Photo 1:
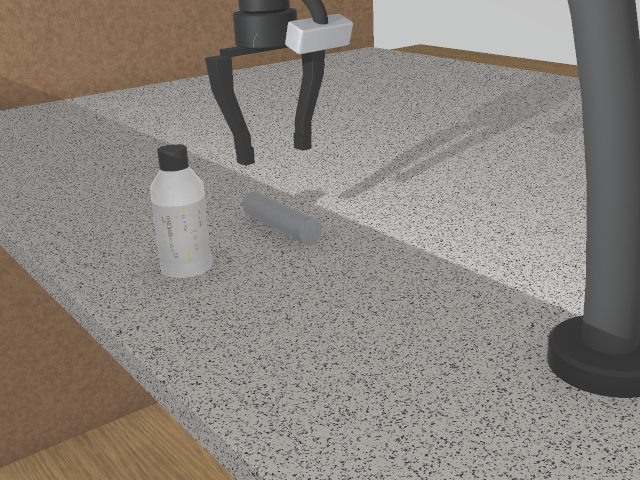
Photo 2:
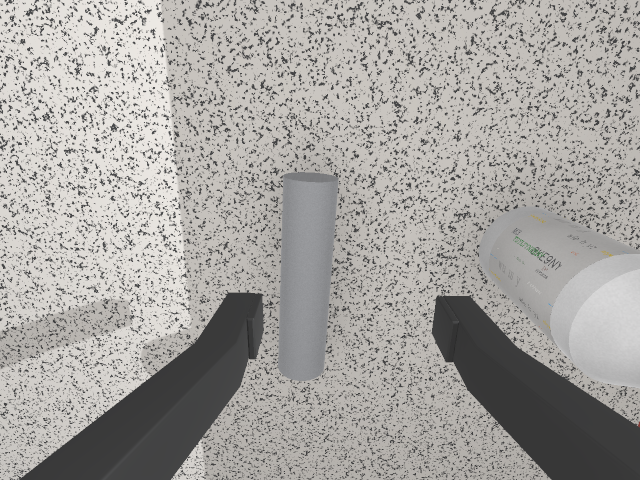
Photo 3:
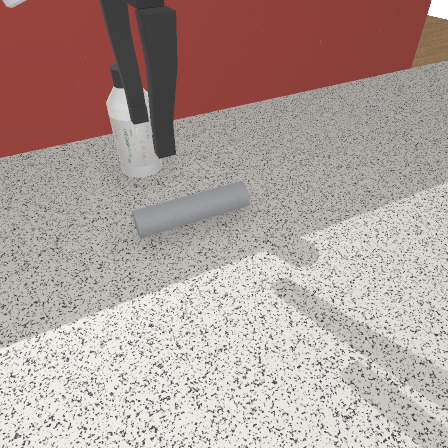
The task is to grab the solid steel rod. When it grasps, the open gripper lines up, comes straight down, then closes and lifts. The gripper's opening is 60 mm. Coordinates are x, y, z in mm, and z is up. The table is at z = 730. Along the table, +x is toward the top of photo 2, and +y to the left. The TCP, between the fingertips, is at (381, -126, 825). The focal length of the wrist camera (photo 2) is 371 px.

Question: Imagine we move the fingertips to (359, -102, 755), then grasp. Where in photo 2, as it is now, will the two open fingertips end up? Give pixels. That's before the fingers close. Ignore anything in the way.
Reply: (241, 281) and (350, 283)

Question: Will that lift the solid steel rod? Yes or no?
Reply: No

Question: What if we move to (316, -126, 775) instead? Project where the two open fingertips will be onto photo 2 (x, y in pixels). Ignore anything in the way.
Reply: (283, 370) and (395, 372)

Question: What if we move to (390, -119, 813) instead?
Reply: (249, 273) and (408, 275)

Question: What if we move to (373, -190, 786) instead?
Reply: (418, 284) and (549, 286)
